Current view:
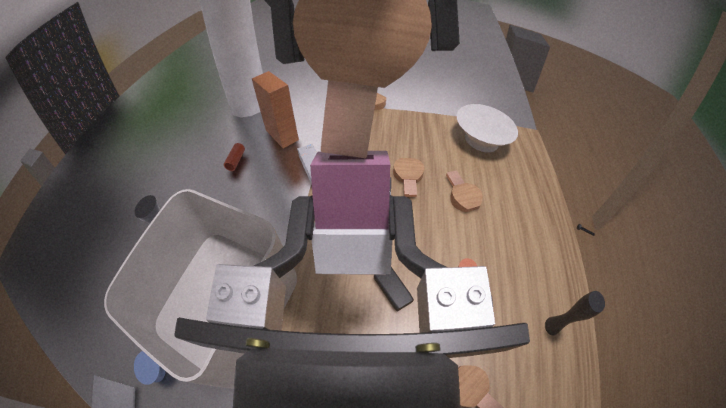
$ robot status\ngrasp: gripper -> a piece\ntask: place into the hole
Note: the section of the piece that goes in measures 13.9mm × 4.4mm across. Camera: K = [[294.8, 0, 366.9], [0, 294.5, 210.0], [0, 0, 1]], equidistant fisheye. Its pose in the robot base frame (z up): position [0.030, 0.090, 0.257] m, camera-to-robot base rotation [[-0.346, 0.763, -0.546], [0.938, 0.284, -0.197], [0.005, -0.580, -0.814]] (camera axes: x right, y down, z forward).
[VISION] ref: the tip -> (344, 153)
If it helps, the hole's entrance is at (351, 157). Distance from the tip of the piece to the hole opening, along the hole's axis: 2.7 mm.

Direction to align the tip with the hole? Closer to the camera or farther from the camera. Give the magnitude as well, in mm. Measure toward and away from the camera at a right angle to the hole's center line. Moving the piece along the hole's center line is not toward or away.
Farther, 4.2 mm
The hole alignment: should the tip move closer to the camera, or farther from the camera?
Farther
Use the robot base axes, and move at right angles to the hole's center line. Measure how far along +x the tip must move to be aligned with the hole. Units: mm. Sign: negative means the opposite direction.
-4.3
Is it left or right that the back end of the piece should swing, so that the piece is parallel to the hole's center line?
Left
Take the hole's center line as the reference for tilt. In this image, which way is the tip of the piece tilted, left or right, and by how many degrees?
Left, 8 degrees
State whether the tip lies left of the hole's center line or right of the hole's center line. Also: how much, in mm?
Left, 2.2 mm
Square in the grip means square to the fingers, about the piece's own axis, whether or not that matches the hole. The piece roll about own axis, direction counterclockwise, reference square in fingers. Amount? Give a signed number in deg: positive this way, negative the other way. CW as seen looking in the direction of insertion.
7
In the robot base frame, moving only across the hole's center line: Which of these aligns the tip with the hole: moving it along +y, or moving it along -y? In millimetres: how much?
+y, 0.5 mm
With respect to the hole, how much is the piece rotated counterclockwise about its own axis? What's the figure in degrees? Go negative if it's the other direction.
-1
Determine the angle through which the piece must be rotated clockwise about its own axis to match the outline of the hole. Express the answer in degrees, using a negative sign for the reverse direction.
-1
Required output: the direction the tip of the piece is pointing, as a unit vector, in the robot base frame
[0.46, 0.02, -0.89]
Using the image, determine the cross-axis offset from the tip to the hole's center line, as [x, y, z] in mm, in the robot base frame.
[-4.3, 0.5, -1.9]
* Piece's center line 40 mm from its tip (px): (363, 19)
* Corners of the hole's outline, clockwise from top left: (329, 155), (373, 154), (373, 159), (327, 159)
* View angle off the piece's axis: 72 degrees
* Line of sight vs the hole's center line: 73 degrees
